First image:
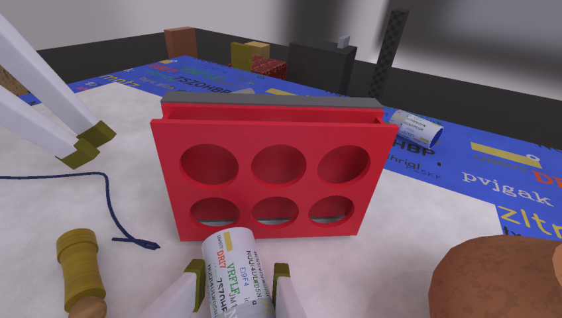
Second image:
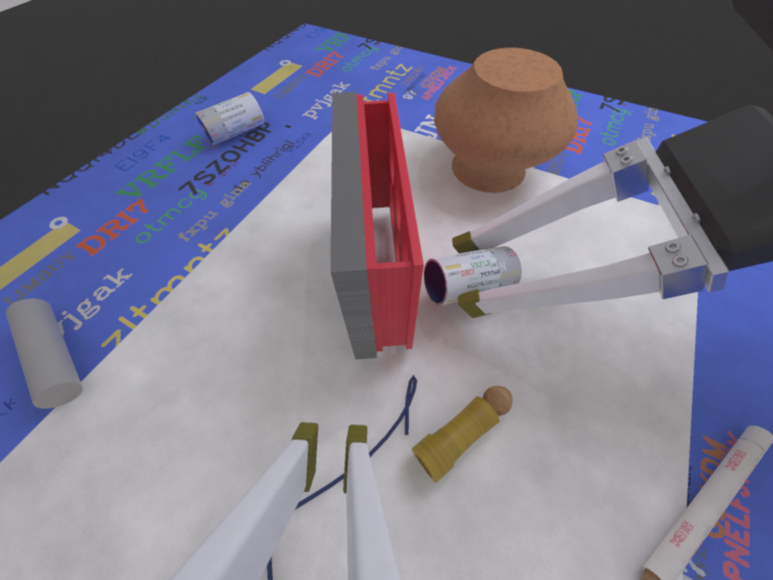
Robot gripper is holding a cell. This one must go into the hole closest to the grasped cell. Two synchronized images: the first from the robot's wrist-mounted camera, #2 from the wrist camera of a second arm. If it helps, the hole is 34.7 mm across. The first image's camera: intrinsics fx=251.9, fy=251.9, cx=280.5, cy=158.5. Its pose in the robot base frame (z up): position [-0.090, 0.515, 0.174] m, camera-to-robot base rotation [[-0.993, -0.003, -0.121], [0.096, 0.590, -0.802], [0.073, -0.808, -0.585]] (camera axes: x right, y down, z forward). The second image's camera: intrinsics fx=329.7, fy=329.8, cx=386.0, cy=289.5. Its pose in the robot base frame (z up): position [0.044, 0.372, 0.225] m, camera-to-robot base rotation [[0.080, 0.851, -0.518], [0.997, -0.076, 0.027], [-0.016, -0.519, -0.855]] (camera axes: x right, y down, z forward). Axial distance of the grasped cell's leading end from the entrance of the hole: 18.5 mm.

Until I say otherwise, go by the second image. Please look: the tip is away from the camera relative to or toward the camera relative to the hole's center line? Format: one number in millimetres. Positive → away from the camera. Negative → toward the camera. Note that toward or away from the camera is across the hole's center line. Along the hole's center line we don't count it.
7.9

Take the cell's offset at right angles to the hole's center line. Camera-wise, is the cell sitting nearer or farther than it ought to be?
farther

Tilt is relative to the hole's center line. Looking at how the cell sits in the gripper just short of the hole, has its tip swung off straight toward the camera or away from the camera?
Its tip has swung 17.6° toward the camera.

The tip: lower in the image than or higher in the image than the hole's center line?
Higher

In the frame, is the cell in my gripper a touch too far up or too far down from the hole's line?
up

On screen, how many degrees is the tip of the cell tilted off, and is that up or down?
6.5°, down
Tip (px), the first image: [227, 240]
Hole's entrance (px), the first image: [215, 215]
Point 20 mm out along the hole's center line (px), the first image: [211, 239]
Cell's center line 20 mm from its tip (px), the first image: [234, 270]
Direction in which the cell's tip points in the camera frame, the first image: [-0.33, -0.72, 0.61]
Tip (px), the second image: [434, 282]
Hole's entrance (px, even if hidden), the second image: [409, 294]
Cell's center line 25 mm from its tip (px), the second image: [465, 276]
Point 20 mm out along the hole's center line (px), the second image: [439, 291]
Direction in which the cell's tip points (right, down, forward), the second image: [-0.93, 0.18, -0.33]
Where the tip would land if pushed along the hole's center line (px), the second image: [407, 284]
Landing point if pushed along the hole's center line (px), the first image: [229, 218]

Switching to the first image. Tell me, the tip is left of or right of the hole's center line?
Right

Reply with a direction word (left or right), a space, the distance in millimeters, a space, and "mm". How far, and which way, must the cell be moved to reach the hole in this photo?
left 10.2 mm
